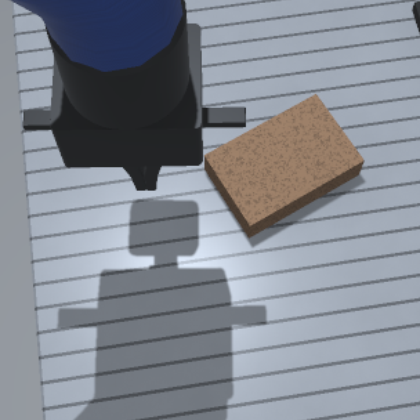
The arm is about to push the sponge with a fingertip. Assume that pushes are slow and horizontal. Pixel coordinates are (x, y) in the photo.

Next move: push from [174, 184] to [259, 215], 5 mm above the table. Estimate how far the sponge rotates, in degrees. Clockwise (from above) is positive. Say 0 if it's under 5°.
-24
